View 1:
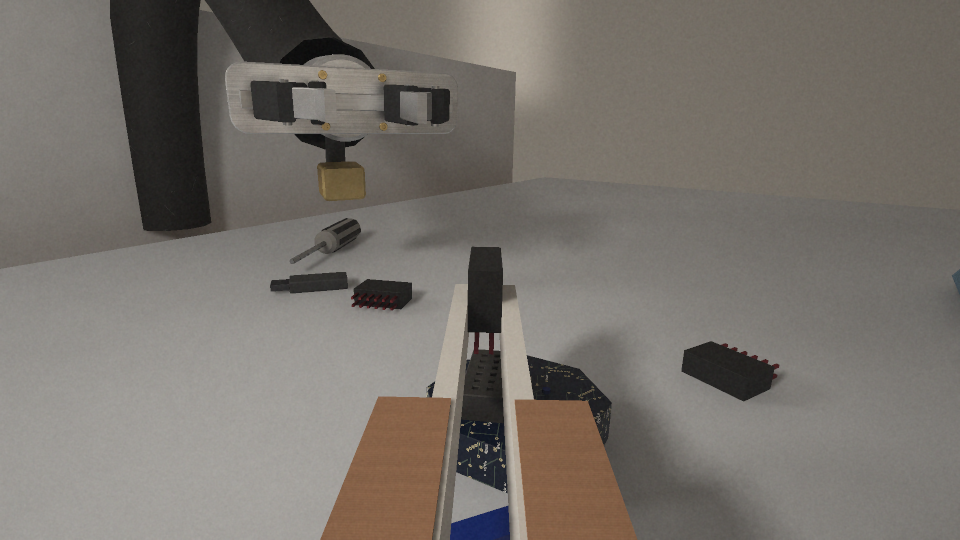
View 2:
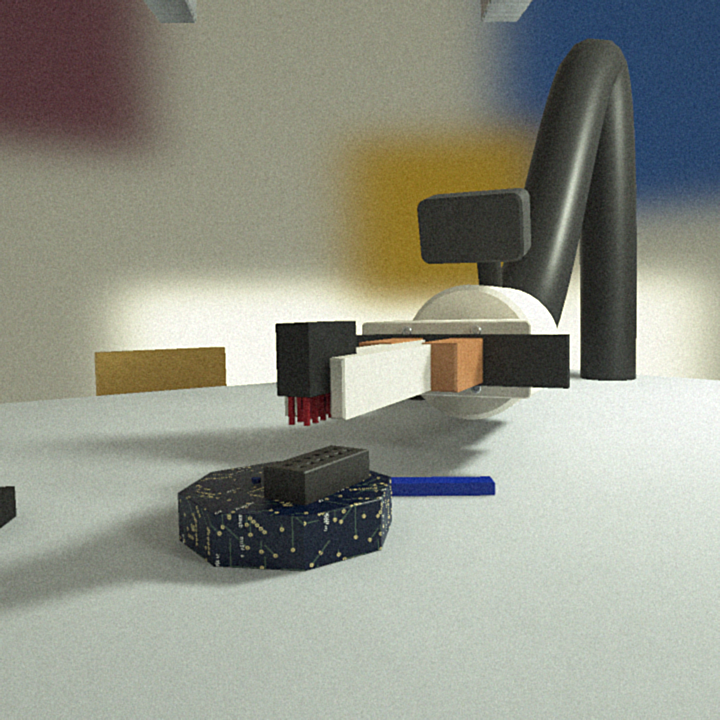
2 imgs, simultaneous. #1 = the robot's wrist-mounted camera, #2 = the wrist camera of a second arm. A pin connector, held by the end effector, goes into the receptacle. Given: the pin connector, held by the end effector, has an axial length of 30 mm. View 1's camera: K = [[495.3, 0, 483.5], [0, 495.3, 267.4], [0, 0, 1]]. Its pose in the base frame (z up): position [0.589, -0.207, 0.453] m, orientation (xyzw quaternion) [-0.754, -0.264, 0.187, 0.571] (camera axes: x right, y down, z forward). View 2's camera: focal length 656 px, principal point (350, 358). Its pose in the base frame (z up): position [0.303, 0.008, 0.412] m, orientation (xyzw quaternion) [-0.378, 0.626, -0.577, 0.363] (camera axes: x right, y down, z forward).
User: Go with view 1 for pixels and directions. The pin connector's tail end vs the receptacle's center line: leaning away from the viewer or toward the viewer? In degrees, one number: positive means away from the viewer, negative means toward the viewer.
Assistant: 0
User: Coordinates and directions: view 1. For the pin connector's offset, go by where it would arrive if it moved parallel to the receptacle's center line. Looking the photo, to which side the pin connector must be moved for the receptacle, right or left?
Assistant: Right
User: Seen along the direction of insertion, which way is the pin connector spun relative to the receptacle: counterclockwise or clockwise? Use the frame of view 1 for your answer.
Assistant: It's spun counterclockwise.
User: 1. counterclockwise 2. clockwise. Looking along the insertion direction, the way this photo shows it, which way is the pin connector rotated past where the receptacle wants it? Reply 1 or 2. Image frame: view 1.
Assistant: 1
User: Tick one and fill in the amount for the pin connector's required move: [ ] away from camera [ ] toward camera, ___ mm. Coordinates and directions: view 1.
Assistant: Toward camera, 1.2 mm
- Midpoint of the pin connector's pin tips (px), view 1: (484, 337)
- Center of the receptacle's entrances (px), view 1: (487, 370)
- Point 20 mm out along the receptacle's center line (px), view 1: (488, 320)
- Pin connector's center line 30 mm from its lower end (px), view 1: (485, 258)
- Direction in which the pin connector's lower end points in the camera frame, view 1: [-0.02, 0.96, 0.28]
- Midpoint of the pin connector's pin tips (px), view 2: (320, 418)
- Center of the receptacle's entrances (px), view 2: (318, 457)
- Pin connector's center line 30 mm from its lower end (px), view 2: (317, 322)
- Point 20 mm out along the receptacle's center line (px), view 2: (317, 394)
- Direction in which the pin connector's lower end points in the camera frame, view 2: [0.02, 1.00, 0.07]
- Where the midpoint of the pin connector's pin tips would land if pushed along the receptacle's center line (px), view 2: (320, 458)
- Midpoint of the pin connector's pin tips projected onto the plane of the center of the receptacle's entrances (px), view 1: (483, 369)
